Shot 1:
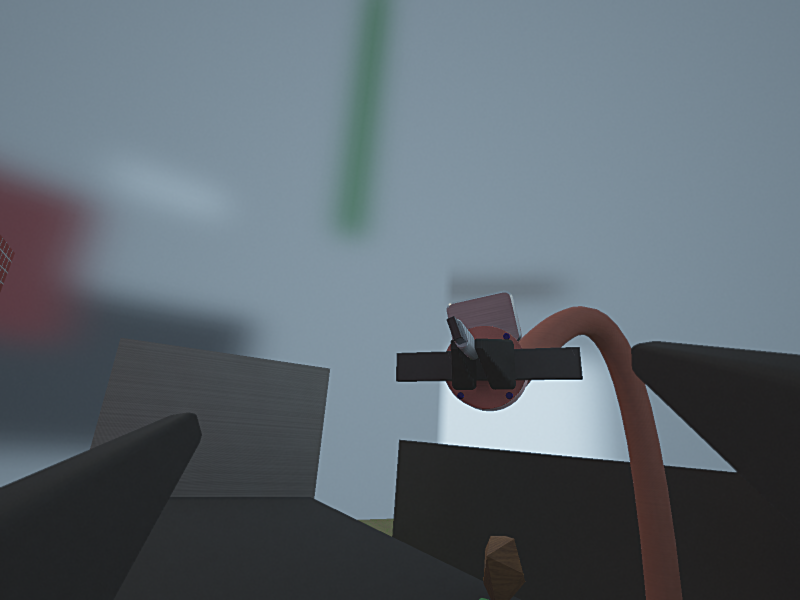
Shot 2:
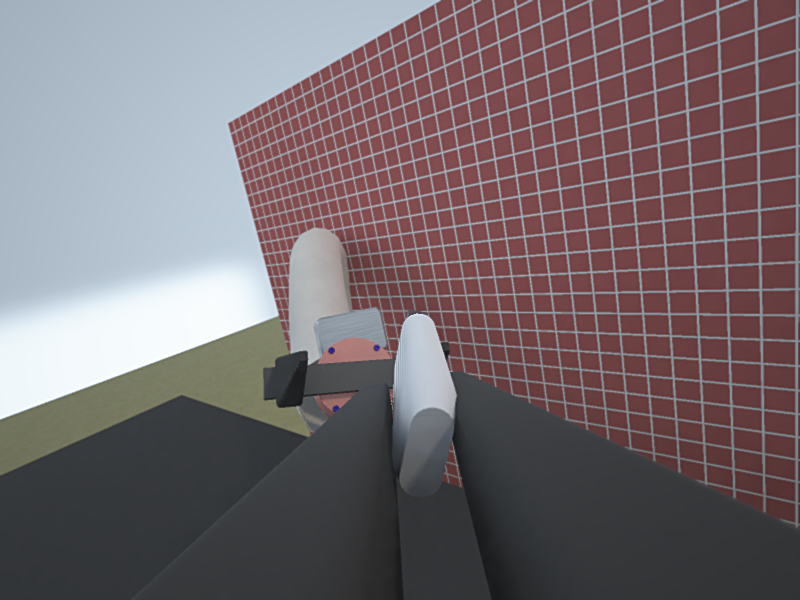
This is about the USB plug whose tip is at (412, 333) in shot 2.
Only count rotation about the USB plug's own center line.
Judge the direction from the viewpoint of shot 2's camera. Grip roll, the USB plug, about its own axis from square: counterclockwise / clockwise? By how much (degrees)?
Clockwise, 19 deg
